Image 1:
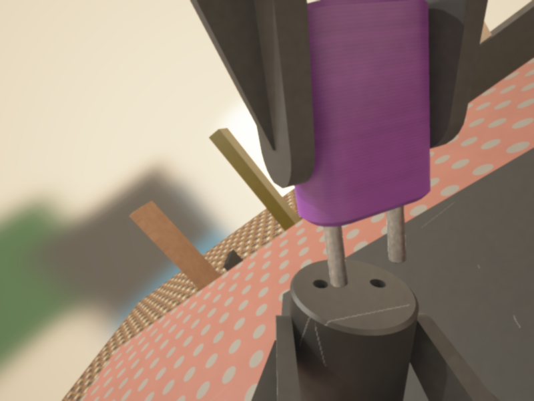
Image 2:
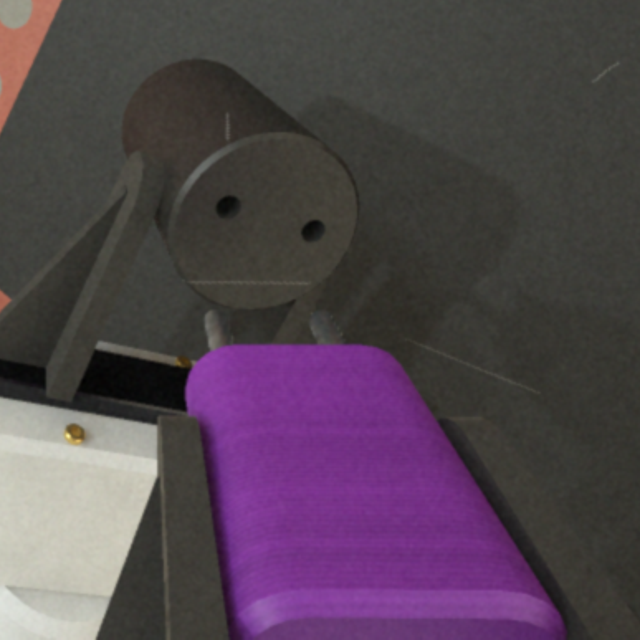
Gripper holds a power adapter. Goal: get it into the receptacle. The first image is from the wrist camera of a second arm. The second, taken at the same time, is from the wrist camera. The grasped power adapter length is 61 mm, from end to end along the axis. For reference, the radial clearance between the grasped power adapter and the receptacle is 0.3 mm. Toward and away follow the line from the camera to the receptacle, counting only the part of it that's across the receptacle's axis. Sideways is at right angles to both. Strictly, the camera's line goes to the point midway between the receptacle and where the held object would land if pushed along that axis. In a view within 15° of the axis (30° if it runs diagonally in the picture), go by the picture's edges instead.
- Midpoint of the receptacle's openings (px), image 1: [349, 283]
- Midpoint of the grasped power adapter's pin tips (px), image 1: [369, 271]
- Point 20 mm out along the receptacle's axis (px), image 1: [353, 227]
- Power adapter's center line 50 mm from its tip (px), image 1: [352, 70]
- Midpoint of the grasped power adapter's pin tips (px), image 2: [267, 318]
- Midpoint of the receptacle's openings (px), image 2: [271, 219]
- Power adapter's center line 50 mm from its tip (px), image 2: [360, 568]
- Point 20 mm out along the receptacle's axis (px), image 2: [315, 274]
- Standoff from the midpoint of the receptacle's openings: 12.9 mm
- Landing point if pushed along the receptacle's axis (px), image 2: [244, 280]
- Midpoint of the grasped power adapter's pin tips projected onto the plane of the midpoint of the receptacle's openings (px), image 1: [365, 312]
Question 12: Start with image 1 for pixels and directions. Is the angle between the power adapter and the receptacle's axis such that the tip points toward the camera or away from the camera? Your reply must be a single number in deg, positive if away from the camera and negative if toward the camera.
4
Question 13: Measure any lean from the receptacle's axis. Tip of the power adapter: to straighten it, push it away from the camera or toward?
Toward
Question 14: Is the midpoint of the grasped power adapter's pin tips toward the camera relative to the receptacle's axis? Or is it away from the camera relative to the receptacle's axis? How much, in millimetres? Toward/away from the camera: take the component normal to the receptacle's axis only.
Toward, 13.0 mm
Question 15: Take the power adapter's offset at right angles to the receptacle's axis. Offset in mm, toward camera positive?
13.0 mm
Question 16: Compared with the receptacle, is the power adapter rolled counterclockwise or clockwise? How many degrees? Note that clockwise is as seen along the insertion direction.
Counterclockwise, 20°
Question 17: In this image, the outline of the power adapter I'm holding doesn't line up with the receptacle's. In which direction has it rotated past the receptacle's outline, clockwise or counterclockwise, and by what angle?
Counterclockwise, 20°.
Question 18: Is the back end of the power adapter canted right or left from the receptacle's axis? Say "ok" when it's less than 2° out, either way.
Left
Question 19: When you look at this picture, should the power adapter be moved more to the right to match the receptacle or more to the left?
left
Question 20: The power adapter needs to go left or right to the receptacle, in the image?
Left
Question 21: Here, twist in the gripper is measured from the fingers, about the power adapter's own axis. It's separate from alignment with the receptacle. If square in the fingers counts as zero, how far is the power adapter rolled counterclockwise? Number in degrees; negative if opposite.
0
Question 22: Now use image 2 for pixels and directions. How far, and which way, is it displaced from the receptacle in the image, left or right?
11.1 mm left
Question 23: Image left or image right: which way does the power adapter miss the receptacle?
Image left
